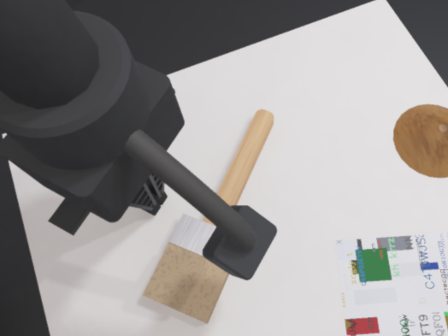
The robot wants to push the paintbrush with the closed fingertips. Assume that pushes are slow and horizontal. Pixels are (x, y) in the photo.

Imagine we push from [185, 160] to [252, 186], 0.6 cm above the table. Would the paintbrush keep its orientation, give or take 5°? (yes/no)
no
